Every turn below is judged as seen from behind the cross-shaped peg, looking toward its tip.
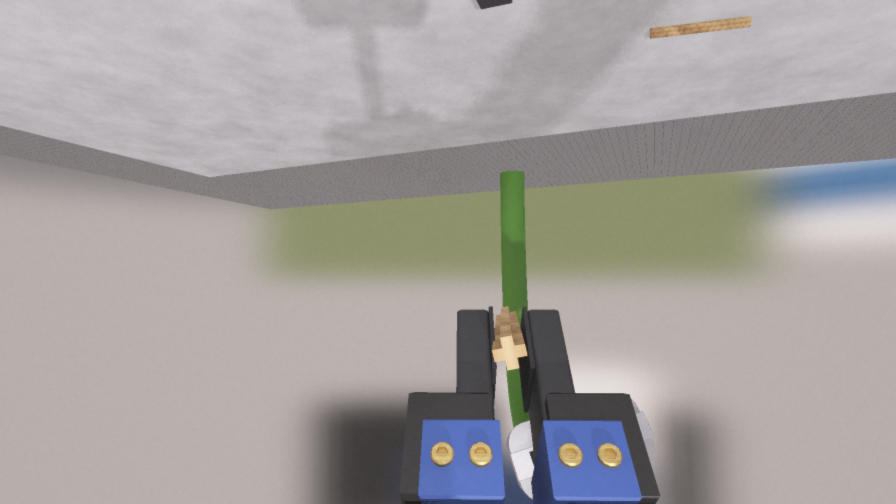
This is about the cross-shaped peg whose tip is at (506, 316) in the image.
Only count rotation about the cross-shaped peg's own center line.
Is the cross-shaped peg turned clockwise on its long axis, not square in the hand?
no
